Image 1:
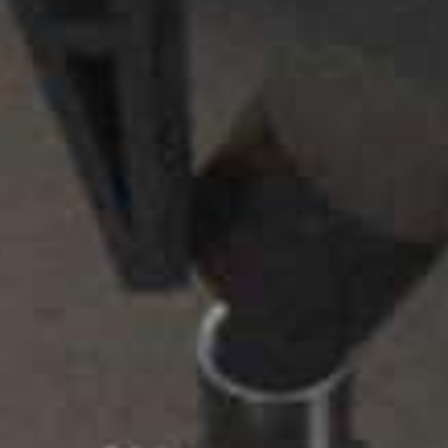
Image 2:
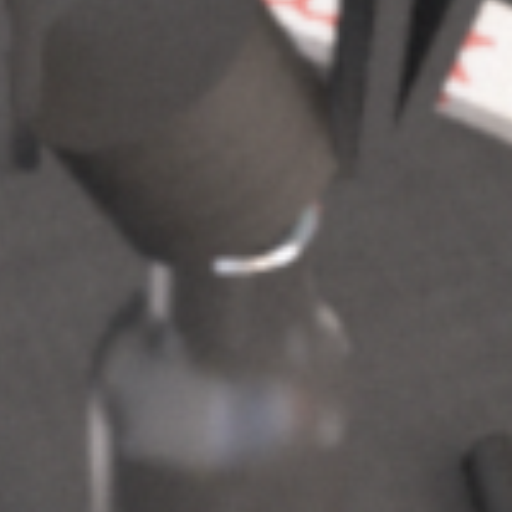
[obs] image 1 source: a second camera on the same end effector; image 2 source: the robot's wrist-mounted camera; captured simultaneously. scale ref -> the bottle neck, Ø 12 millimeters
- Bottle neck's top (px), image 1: (276, 339)
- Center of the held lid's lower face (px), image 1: (282, 261)
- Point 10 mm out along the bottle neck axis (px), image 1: (276, 237)
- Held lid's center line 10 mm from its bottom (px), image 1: (352, 170)
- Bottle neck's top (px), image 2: (233, 201)
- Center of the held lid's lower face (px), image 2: (230, 170)
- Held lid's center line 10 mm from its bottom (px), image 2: (159, 75)
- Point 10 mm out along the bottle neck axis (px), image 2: (239, 103)
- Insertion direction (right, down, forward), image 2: [-0.02, 0.47, 0.88]
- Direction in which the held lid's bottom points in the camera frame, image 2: [0.48, 0.44, 0.76]
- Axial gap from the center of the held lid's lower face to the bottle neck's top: 5.7 mm
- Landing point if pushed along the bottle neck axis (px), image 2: (227, 224)
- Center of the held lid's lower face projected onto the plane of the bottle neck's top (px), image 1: (282, 318)

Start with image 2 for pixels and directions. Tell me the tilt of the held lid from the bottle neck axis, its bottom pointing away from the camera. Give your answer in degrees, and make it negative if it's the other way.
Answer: -0.1

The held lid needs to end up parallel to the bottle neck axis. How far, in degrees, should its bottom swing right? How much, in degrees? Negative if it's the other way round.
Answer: -29.3

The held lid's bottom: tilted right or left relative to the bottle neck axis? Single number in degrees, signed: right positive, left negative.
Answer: 29.3

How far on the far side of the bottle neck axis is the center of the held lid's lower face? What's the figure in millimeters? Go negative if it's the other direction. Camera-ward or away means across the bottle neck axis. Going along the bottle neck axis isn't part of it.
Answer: -2.2

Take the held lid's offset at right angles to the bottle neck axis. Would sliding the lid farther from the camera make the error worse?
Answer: No

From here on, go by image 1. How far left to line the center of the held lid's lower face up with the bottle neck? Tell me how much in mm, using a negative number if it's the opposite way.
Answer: 0.5
